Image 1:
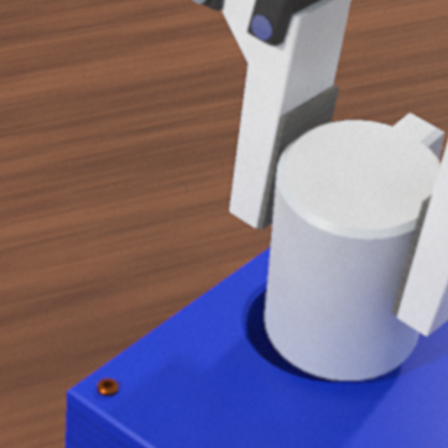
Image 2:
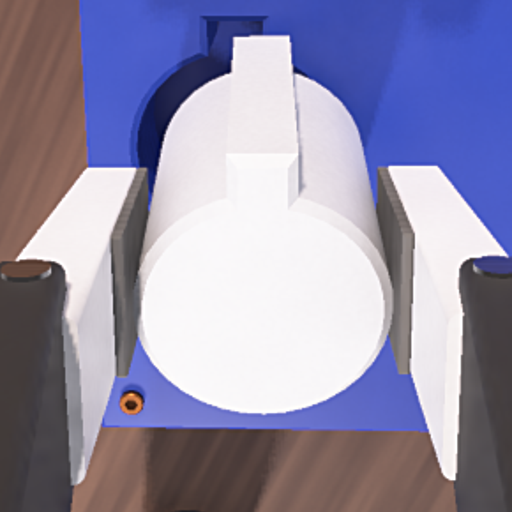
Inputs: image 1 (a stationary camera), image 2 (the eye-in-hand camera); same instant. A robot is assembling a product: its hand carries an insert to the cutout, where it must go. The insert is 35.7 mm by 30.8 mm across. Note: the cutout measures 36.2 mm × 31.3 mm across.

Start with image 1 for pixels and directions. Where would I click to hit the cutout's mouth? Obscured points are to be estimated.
(323, 324)
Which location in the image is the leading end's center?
(341, 324)
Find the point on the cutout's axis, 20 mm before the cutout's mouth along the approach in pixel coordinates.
(335, 248)
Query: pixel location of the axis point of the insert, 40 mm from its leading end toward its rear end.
(361, 180)
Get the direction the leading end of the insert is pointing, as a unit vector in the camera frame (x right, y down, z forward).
[-0.01, 0.69, 0.73]
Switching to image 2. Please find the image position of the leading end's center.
(262, 159)
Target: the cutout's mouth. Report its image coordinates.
(235, 151)
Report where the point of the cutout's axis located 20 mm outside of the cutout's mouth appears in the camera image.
(226, 197)
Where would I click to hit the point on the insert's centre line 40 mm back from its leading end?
(263, 306)
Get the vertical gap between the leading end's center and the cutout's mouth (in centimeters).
0.31 cm
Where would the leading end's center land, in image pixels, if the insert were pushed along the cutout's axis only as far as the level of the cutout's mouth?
(263, 153)
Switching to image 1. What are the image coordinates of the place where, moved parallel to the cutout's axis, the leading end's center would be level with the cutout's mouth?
(339, 335)
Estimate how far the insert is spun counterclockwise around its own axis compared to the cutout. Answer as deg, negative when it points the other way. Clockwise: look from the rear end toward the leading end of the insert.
0
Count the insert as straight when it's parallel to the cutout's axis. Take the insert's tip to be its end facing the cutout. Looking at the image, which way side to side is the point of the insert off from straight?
Right
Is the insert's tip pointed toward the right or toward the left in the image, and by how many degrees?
Toward the right, 2°
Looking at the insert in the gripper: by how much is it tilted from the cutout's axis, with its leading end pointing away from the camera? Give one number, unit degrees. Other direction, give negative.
7
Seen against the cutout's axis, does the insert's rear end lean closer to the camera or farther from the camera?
closer
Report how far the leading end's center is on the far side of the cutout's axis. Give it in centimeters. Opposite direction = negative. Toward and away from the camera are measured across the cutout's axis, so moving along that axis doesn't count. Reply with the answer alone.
-0.24
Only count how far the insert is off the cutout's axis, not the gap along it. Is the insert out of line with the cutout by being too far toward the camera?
Yes
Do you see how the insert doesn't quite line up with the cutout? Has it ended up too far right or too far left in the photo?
It's ended up too far right.
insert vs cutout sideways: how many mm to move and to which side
3.6 mm, left
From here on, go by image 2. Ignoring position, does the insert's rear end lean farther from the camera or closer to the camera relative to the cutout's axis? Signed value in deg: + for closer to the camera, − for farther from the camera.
-7
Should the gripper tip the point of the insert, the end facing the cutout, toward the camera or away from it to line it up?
Away from it
